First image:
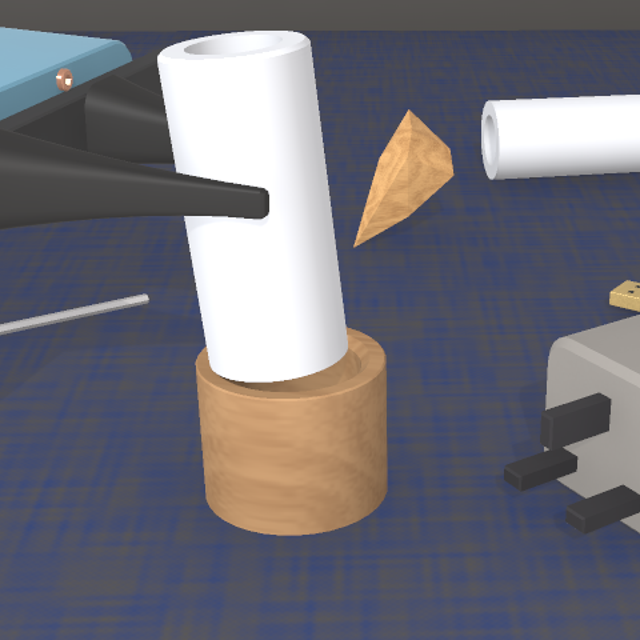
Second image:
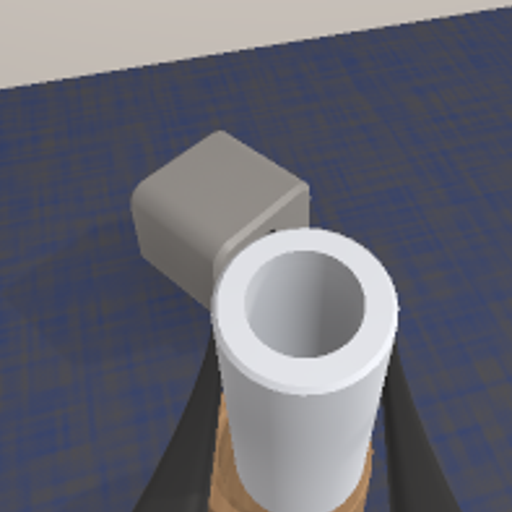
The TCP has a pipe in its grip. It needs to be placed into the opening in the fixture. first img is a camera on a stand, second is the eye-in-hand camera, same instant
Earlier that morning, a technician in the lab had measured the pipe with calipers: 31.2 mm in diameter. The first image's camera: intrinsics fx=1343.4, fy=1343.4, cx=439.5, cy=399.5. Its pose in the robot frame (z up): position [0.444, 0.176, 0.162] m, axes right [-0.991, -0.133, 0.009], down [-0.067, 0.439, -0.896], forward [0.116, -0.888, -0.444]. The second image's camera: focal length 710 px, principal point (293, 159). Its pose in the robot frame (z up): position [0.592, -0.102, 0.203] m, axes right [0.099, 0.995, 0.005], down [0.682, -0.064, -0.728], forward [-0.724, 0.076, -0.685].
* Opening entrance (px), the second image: (283, 447)
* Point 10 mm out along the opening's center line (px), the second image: (283, 428)
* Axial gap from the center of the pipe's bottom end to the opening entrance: 2.7 mm

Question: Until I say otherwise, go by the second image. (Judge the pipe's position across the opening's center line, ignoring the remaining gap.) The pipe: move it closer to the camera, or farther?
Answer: Farther

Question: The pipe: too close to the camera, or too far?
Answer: Too close

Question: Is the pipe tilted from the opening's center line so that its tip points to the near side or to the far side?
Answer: Far side

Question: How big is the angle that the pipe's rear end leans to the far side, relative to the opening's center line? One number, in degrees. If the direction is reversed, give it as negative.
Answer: -5.5
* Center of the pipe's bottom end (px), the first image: (279, 353)

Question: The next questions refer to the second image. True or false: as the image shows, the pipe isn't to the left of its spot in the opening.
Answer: True
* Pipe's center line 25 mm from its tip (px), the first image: (263, 247)
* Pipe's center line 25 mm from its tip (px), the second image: (301, 406)
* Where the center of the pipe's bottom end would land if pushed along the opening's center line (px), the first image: (279, 364)
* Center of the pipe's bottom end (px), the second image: (299, 448)
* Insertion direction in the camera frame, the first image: [-0.01, 0.90, 0.44]
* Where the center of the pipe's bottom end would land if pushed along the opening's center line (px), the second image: (299, 453)
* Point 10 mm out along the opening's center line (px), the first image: (289, 317)
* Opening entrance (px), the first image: (291, 357)
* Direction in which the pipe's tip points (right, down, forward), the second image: [-0.01, 0.66, 0.75]
